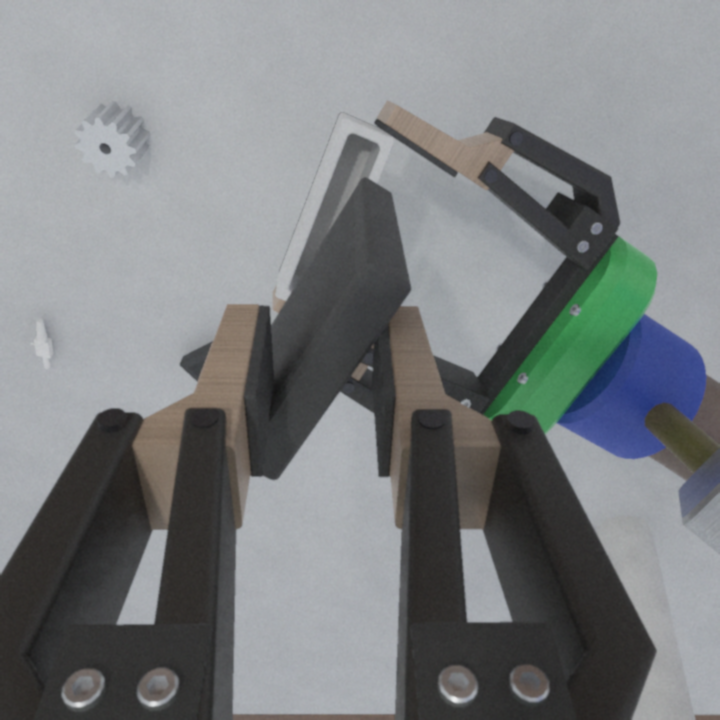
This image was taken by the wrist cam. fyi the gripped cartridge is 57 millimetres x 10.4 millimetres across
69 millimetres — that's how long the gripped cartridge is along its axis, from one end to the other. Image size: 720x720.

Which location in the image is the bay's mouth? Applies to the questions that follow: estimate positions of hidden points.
[332, 221]
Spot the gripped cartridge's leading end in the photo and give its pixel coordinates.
[327, 265]
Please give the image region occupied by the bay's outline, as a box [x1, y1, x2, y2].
[286, 131, 382, 302]
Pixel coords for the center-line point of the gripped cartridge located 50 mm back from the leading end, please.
[321, 341]
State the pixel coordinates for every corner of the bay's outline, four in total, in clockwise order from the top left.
[349, 131], [382, 145], [317, 302], [286, 291]
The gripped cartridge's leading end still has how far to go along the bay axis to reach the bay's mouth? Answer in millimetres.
Can't tell exactly from nearly end-on: probably 30 to 54 mm. A side view would help.
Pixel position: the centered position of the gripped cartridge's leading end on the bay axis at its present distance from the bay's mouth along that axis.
[336, 245]
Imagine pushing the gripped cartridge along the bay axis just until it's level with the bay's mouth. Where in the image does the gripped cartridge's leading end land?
[325, 239]
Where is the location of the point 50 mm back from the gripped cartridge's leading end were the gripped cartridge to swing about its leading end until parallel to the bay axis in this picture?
[332, 324]
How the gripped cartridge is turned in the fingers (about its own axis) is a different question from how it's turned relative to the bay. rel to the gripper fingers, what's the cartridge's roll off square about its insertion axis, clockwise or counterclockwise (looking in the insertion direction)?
clockwise
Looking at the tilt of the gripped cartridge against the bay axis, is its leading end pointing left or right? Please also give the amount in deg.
right, 3 degrees
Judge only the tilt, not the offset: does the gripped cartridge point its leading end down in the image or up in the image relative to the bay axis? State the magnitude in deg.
up, 5 degrees
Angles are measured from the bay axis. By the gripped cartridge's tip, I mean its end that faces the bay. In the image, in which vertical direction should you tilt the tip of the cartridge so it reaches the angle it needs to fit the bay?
Down
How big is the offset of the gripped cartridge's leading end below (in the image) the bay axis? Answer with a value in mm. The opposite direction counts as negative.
+6.1
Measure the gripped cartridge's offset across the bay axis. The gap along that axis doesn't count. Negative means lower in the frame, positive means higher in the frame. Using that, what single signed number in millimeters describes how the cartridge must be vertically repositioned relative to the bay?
+6.1 mm
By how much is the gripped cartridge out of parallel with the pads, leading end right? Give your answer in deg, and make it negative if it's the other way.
+1
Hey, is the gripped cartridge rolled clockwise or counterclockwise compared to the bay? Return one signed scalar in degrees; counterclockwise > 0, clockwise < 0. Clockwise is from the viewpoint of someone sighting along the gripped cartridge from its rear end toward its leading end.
-9
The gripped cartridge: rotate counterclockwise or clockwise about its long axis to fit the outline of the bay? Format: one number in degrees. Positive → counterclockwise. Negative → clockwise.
+9
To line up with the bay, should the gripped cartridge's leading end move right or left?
right
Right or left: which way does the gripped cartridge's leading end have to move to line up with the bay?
right
